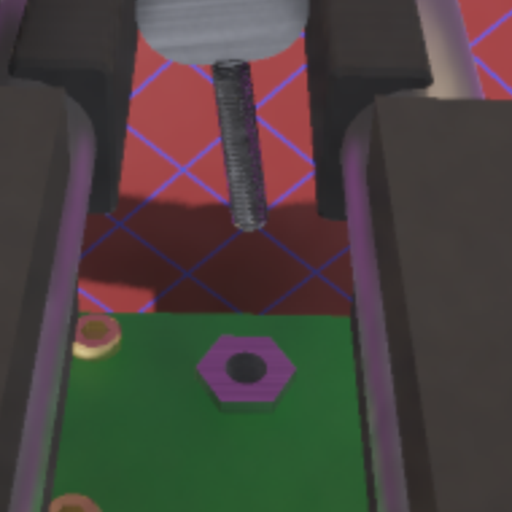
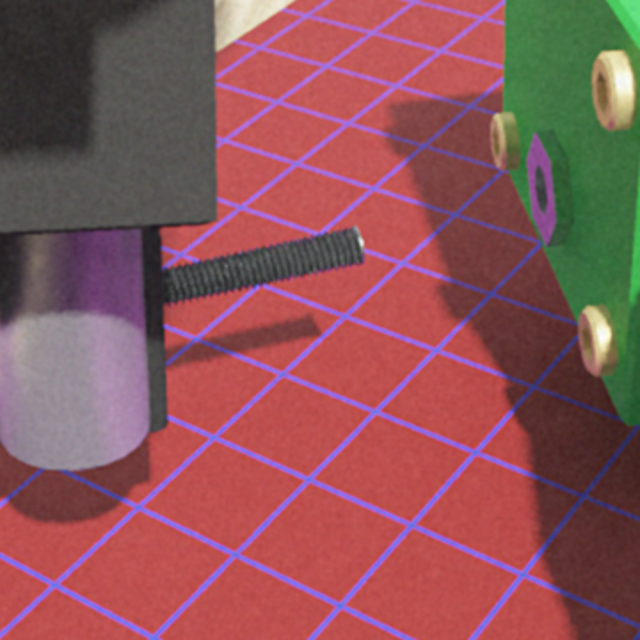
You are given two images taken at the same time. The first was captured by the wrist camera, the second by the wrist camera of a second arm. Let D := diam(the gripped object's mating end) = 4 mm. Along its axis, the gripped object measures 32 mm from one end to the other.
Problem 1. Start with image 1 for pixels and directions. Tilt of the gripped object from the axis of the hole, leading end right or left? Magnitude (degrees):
7.9 degrees right
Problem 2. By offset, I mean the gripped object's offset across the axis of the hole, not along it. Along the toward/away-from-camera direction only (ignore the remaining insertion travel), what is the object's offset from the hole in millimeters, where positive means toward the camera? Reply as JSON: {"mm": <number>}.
{"mm": -3.8}
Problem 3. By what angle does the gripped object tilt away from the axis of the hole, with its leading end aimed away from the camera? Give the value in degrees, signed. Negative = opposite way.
-0.3
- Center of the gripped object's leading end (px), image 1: (250, 219)
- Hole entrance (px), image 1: (246, 367)
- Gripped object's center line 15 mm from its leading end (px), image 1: (234, 100)
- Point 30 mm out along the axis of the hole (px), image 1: (255, 144)
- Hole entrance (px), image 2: (541, 189)
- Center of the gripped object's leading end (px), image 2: (359, 245)
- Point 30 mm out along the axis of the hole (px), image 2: (227, 228)
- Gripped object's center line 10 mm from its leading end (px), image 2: (258, 267)
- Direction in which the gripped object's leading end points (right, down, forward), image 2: [0.96, -0.21, 0.18]
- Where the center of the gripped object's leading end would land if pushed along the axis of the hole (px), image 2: (539, 222)
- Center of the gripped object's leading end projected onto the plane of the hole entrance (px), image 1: (245, 342)
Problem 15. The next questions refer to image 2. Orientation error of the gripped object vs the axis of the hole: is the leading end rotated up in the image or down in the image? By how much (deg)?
5.0 degrees up
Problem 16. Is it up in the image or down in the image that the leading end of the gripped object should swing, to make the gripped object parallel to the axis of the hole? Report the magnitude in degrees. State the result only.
5.0 degrees down
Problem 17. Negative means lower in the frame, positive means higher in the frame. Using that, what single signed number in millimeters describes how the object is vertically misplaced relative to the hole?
-3.1 mm
